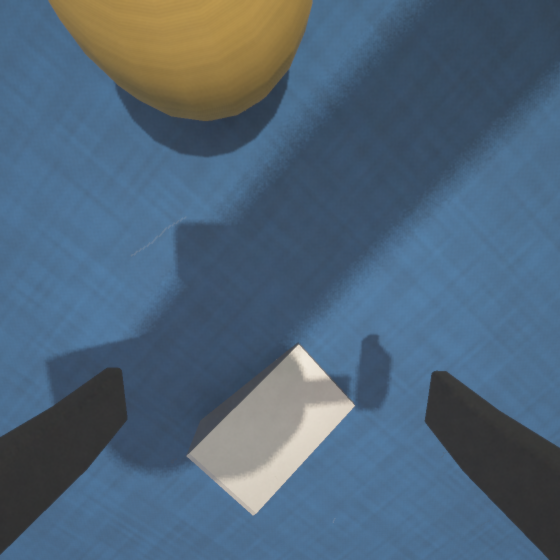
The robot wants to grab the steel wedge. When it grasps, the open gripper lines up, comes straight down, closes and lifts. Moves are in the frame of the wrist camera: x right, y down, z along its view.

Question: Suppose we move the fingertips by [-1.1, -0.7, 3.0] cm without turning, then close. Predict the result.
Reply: The fingers miss it, and close on air.
